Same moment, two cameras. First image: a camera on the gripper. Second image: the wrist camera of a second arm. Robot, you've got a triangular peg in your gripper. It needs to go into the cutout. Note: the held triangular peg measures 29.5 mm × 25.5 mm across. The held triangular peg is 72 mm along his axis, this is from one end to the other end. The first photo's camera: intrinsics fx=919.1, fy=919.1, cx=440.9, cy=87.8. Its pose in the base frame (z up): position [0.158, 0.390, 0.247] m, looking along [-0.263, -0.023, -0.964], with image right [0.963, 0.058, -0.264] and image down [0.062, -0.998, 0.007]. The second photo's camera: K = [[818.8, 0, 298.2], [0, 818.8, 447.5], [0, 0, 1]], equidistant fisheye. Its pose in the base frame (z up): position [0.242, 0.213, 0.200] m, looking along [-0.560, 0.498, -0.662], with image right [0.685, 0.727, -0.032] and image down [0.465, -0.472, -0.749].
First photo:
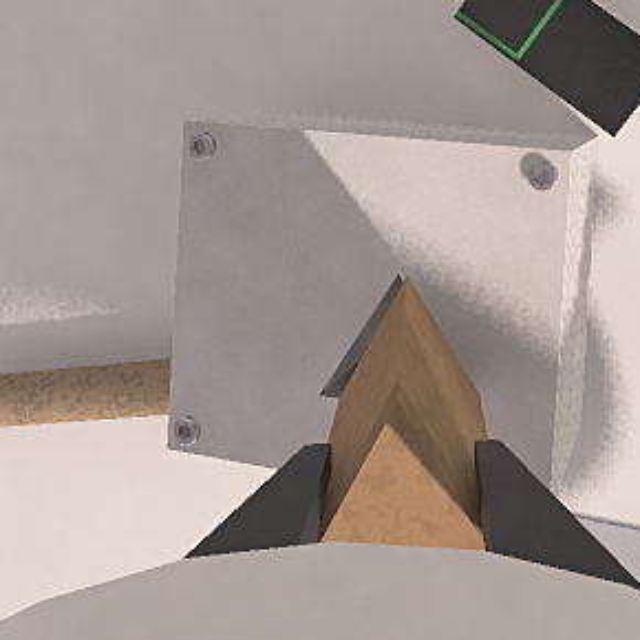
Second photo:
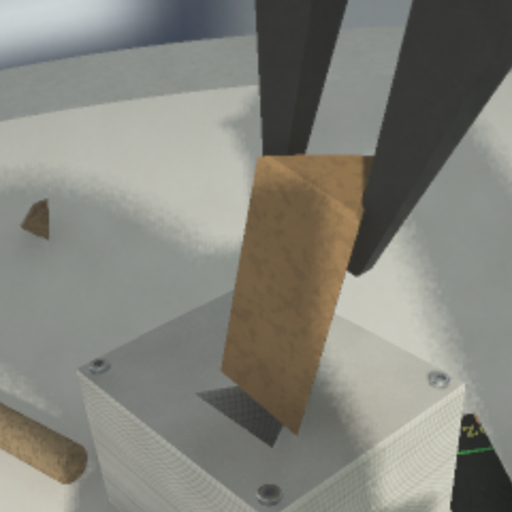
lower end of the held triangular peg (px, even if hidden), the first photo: [409, 354]
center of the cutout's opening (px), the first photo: [393, 362]
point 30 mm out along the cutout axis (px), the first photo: [342, 410]
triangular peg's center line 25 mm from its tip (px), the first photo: [406, 393]
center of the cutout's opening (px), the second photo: [258, 403]
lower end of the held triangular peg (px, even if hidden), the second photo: [278, 391]
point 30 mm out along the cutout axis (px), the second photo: [250, 313]
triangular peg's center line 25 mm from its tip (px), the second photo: [294, 327]
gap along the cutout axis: 4.9 mm
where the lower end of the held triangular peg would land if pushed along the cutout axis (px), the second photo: [279, 404]
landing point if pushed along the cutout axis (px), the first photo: [415, 348]
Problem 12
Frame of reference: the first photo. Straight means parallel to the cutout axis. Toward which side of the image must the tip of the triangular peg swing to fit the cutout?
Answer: Right
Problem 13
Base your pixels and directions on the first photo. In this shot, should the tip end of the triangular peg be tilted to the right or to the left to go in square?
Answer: It should be tilted to the right.
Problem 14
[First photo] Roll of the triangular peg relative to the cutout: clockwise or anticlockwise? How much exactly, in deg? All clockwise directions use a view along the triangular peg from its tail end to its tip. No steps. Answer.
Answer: 5° anticlockwise
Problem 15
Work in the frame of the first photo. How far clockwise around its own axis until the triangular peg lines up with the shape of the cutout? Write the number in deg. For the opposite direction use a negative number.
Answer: 5
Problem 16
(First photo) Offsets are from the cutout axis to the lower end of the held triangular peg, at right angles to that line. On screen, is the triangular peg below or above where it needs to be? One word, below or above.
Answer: above
